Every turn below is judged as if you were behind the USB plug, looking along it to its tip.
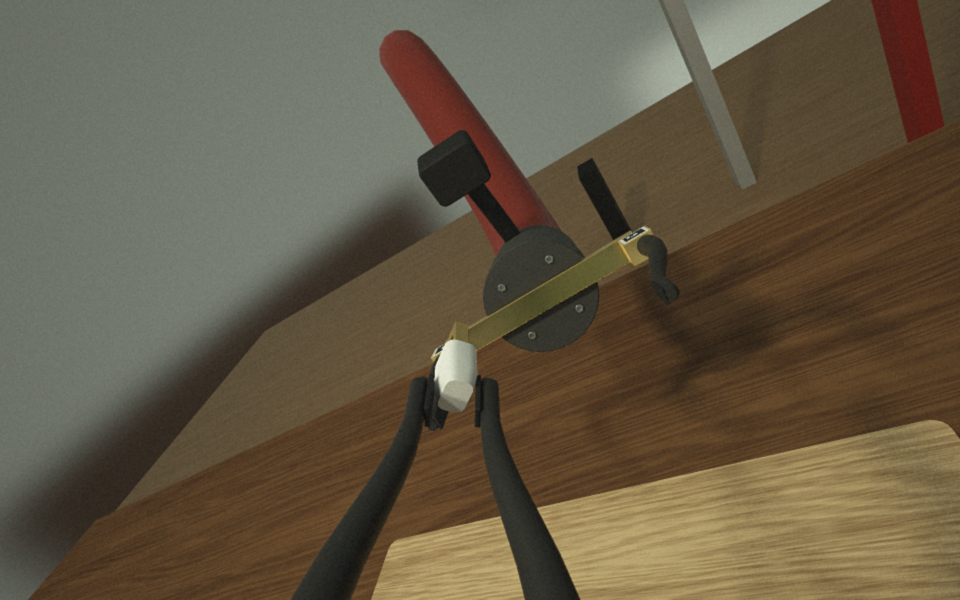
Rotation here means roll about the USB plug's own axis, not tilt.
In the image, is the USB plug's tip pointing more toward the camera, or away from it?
away
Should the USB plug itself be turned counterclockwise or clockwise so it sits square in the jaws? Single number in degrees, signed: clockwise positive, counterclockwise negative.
-20
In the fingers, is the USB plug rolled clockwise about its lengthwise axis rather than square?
yes
